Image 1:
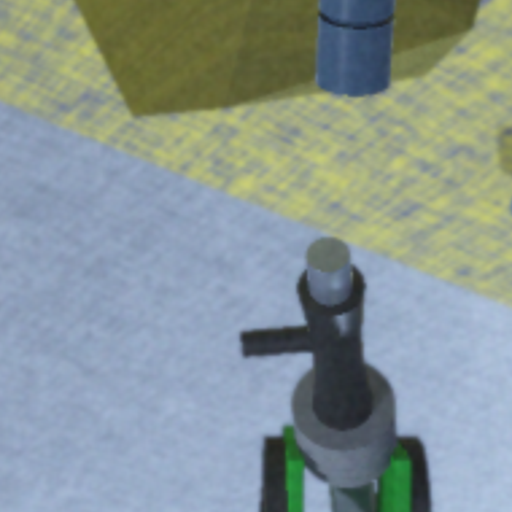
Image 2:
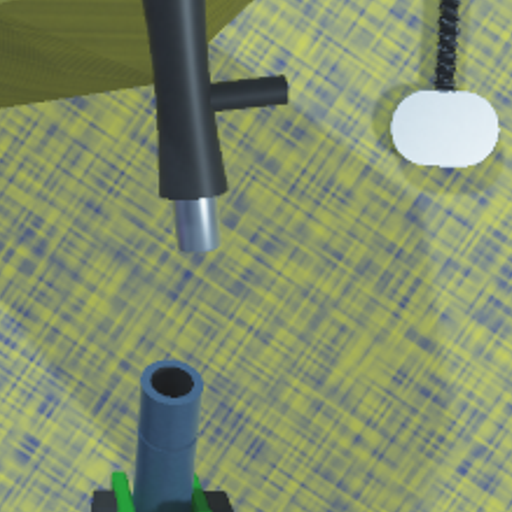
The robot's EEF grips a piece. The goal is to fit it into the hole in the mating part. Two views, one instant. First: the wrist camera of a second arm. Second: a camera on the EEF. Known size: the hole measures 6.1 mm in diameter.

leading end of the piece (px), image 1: (327, 254)
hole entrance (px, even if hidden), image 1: (352, 81)
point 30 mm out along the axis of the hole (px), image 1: (342, 292)
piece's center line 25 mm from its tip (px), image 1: (338, 356)
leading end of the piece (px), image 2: (199, 246)
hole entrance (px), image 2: (171, 381)
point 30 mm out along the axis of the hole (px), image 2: (186, 211)
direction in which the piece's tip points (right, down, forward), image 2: [0.12, 0.99, 0.11]
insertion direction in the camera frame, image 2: [0.00, 0.87, 0.49]
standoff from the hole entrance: 24 mm
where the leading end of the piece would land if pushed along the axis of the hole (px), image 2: (186, 381)
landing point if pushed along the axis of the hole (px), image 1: (335, 80)
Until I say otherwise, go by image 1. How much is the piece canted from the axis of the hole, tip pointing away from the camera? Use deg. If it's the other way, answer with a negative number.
-24
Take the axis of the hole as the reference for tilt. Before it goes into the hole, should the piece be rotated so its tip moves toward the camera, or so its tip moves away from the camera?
It should be rotated so its tip moves away from the camera.
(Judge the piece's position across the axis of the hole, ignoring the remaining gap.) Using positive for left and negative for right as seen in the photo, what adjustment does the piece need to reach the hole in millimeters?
-2 mm
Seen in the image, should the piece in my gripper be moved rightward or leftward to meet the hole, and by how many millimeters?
Rightward, 2 mm
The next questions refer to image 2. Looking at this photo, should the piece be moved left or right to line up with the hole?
It should be moved left.
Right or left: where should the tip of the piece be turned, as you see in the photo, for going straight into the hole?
left
